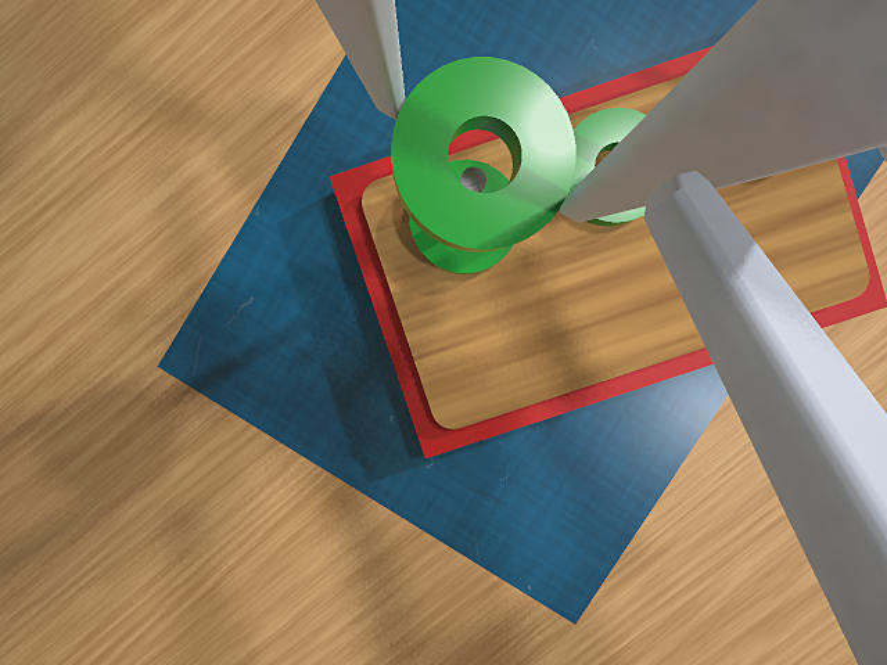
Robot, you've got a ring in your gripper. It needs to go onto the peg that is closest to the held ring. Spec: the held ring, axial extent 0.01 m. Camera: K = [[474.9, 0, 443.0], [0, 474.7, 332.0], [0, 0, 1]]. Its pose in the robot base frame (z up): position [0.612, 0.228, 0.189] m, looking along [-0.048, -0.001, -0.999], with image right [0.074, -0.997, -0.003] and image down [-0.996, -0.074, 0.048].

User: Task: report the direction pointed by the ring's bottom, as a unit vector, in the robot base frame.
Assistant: [0.04, 0.09, -0.99]

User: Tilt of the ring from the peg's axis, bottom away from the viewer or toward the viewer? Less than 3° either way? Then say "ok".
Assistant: ok

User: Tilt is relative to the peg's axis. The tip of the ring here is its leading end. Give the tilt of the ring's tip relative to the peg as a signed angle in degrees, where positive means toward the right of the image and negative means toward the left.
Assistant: -6°

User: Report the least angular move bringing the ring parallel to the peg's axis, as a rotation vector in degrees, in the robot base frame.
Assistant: [-5, 2, 0]

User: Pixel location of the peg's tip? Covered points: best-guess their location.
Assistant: (473, 179)

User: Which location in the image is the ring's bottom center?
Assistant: (478, 165)

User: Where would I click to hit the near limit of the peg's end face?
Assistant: (470, 192)

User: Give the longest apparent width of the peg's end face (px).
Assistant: 27 px

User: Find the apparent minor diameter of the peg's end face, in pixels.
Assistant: 26 px

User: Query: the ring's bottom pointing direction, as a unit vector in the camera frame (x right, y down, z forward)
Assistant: [-0.09, -0.09, 0.99]

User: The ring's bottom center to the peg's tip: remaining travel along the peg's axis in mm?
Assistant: 11.8 mm

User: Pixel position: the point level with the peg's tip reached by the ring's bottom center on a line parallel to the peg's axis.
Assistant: (475, 178)

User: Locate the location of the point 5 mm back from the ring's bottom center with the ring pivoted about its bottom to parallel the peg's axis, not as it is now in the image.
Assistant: (480, 159)

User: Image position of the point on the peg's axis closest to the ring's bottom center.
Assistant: (476, 167)

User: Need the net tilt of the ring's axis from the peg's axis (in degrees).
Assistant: 6°
